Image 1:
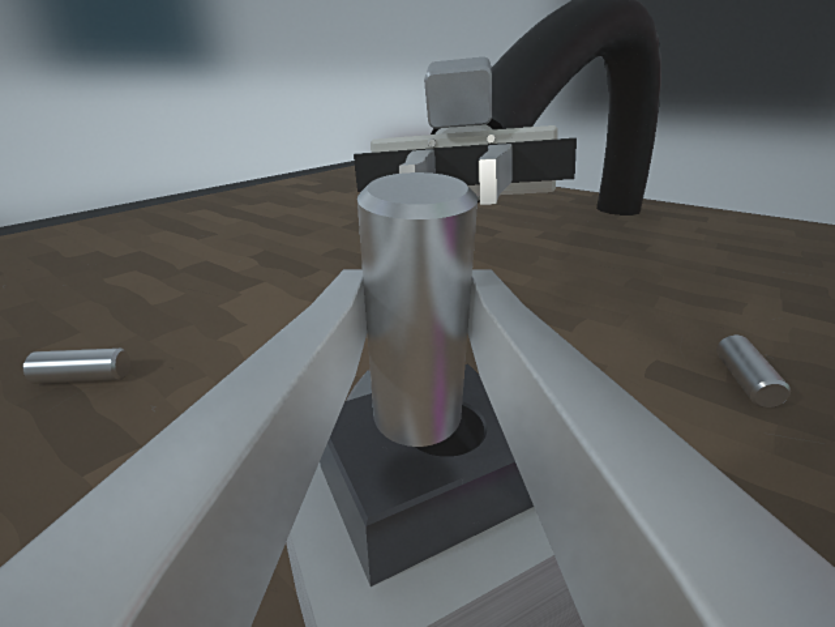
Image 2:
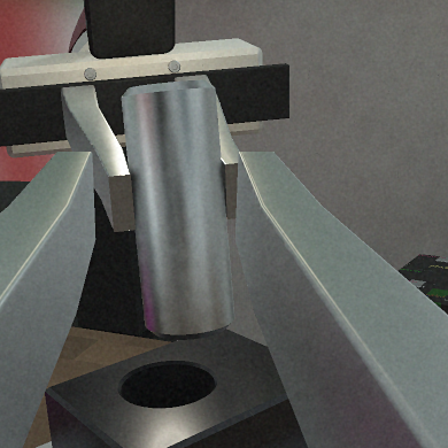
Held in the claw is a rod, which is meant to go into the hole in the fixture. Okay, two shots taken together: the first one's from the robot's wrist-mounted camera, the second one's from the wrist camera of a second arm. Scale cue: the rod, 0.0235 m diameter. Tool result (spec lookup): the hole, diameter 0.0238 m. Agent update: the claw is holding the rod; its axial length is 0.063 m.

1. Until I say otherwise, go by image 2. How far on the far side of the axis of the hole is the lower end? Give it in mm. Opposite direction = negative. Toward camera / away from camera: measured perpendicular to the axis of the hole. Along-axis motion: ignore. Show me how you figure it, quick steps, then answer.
Image 2: lower end at (190, 327), hole at (167, 382)
Image 1: lower end at (417, 416), hole at (444, 424)
Let g be the gap along the axis, d the offset away from image 2's camera, and s the offset to the right in image 2
s ≈ 7.1 mm
In image 2 it looks 13.4 mm out along the axis: 0.89 g + 0.45 d - 0.01 s = 13.4
In image 1 it looks 1.7 mm out along the axis: 0.75 g - 0.67 d + 0.02 s = 1.7
Solving: g = 10.4 mm, d = 9.3 mm
So: 9.3
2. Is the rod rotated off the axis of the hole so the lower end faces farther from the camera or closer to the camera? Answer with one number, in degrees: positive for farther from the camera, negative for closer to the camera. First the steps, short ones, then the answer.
If it were straight, the rod would be seen about 67° from end-on
It's seen about 73° from end-on
Its rear end leans 73 - 67 = 6° farther from the camera, so its lower end points closer to the camera
So: -6
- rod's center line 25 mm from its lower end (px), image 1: (417, 342)
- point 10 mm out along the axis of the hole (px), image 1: (445, 398)
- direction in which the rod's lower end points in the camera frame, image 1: [0.00, 0.84, 0.55]
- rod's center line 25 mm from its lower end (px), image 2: (181, 233)
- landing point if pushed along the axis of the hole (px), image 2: (193, 364)
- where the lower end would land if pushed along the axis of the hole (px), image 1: (417, 445)
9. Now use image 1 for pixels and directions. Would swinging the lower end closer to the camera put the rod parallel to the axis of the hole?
yes
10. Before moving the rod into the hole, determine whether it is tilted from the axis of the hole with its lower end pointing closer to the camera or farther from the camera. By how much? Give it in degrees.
5° farther
